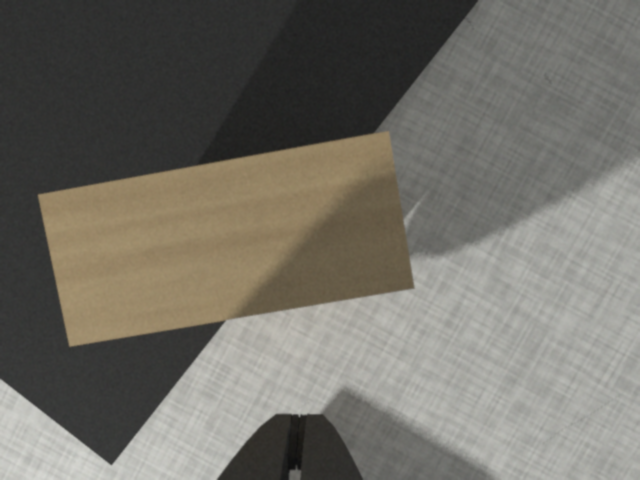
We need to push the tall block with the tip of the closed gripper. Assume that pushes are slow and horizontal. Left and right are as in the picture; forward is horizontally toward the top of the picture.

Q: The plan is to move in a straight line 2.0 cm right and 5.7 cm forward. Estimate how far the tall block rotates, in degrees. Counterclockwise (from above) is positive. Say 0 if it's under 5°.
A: 24

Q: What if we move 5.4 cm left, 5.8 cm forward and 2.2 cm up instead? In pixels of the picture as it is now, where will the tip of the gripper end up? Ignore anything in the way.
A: [59, 217]

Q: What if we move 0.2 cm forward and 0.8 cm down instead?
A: [301, 401]

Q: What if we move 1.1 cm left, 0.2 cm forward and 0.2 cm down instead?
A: [262, 410]

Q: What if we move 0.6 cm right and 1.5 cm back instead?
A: [320, 470]

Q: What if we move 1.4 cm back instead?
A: [300, 467]

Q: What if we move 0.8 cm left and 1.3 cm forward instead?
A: [272, 374]

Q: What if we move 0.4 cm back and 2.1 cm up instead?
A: [293, 475]
